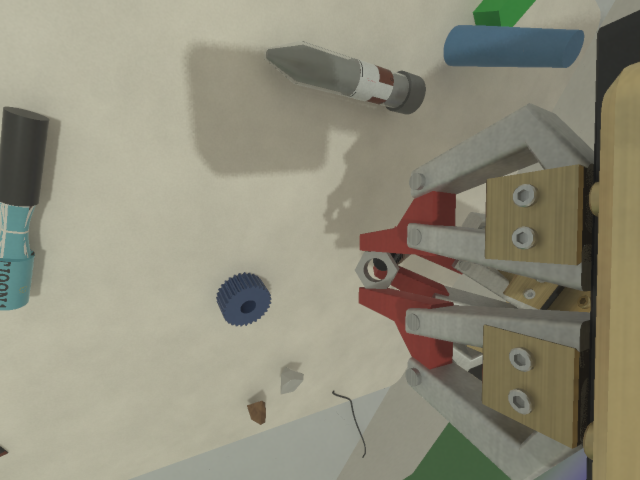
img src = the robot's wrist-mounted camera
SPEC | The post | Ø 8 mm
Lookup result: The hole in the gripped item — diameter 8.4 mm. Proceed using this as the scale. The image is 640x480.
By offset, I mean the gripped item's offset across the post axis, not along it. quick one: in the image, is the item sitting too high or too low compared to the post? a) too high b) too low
b
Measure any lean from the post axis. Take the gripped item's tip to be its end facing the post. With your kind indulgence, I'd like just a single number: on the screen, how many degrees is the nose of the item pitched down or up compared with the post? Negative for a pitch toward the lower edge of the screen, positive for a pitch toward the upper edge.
-7°
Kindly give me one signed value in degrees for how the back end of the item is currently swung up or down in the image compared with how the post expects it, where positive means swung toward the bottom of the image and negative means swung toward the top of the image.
-7°
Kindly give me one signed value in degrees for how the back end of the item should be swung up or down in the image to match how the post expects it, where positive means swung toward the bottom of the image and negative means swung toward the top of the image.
+7°
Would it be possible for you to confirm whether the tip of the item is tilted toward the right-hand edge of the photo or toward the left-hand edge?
It is tilted toward the left-hand edge.
